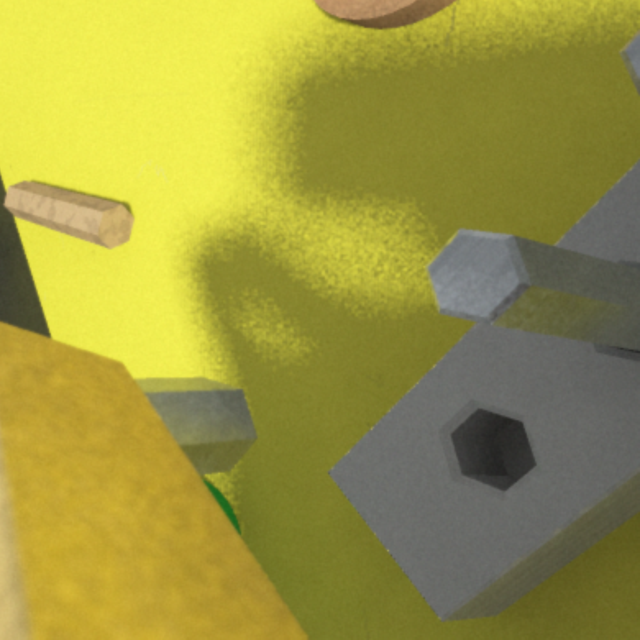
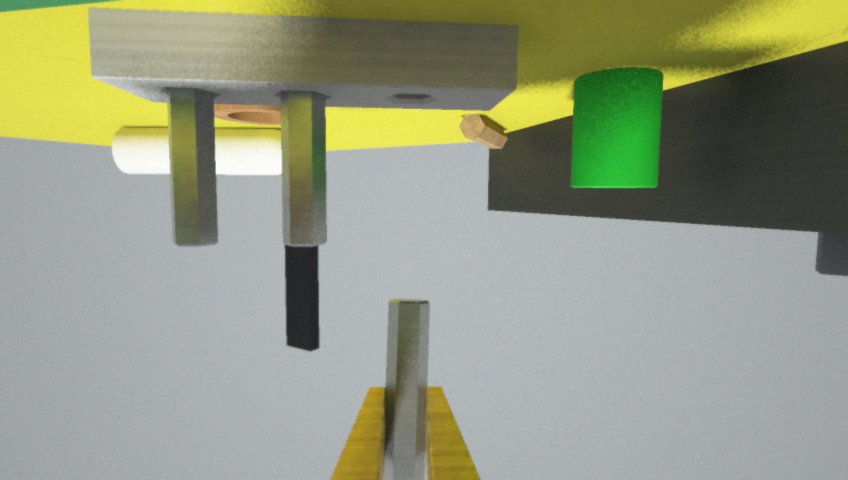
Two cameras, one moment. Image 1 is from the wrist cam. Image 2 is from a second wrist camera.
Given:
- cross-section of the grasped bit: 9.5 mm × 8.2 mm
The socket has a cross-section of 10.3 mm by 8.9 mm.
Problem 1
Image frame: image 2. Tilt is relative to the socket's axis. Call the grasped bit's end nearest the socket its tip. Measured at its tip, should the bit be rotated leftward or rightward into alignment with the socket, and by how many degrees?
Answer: Leftward, 2°

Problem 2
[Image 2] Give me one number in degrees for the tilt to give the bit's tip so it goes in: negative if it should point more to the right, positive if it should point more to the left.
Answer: +2°

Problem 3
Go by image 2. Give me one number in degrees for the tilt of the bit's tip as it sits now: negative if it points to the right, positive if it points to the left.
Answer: -2°

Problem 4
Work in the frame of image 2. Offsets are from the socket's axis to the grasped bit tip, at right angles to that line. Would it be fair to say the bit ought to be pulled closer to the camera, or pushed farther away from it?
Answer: pulled

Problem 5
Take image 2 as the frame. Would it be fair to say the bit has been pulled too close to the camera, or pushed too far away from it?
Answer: pushed

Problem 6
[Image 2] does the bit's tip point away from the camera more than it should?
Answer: yes

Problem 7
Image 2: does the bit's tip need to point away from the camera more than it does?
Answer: no

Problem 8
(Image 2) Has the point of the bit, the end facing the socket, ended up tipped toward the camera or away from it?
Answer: Away from it
